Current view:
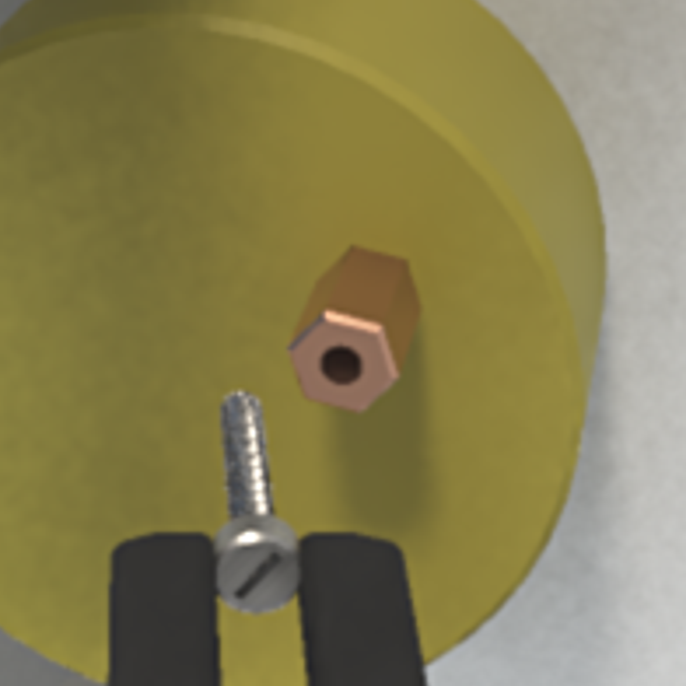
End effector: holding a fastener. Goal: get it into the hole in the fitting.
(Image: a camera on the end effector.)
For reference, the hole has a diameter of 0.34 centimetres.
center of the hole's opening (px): (341, 365)
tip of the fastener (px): (240, 409)
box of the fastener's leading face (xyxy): [219, 390, 261, 428]
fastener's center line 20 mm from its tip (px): (254, 549)
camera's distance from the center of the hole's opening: 15.9 cm
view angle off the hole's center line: 28°
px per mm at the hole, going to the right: 12.7
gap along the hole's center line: 17.6 mm
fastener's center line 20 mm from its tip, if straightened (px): (172, 556)
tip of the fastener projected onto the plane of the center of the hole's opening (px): (289, 305)
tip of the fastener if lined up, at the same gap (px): (298, 474)
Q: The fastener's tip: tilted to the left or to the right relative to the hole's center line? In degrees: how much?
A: left, 13°
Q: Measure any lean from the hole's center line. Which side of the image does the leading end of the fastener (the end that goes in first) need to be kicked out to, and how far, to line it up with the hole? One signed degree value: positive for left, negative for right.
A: -13°
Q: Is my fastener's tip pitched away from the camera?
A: Yes.
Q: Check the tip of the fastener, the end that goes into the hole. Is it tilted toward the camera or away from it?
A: Away from it
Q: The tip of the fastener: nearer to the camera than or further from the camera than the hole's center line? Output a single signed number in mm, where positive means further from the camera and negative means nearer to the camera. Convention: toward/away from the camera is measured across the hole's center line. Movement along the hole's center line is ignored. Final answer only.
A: -3.0
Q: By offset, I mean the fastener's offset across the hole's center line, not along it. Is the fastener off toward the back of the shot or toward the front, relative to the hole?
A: Toward the front
